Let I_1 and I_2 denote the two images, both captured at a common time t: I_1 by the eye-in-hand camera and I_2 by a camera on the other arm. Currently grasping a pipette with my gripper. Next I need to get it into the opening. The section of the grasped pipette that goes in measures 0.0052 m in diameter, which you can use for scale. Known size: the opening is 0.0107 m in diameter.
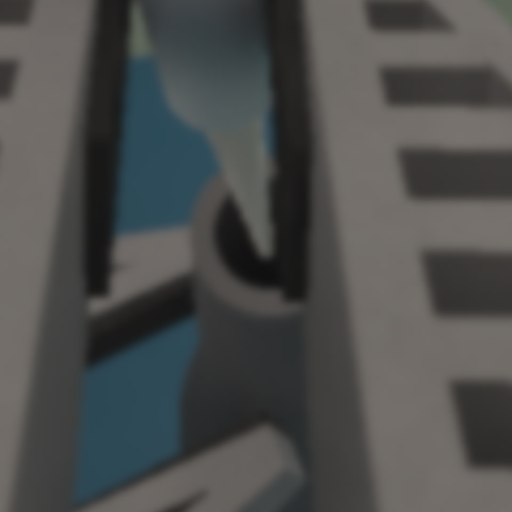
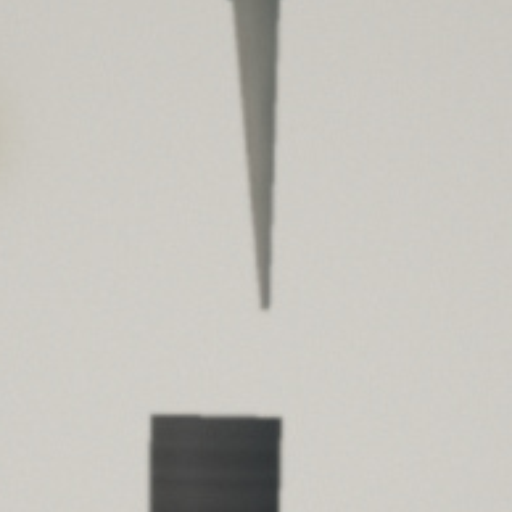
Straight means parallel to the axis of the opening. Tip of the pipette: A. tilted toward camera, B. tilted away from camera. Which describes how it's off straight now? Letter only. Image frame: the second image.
B

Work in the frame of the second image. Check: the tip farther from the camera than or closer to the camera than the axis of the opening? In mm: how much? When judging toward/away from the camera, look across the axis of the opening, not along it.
2.4 mm closer

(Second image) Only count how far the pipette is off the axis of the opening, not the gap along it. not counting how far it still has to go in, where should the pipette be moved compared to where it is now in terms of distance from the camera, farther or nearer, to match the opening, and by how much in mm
farther, 2.4 mm

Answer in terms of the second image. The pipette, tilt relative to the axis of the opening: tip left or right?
right

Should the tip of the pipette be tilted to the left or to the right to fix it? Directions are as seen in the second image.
The tip should be tilted to the left.
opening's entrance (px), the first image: (268, 232)
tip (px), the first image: (266, 251)
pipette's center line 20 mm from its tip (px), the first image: (242, 157)
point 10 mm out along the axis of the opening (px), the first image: (269, 193)
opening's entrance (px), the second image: (216, 416)
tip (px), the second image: (265, 310)
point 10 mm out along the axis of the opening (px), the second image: (218, 328)
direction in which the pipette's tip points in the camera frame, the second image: [0.04, 0.99, 0.15]
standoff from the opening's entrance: 11.9 mm
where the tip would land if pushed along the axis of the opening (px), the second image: (262, 416)
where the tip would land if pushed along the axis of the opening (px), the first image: (265, 295)
